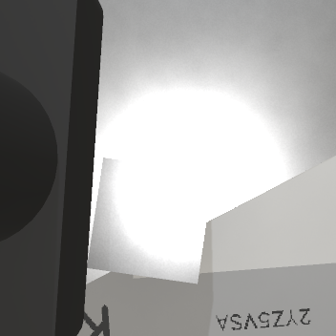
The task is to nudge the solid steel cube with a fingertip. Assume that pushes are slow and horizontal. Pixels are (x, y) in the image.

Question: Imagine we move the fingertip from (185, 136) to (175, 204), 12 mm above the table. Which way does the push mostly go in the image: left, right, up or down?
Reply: down

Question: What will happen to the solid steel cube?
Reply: It slides, and turns clockwise by about 15° (seen from above).
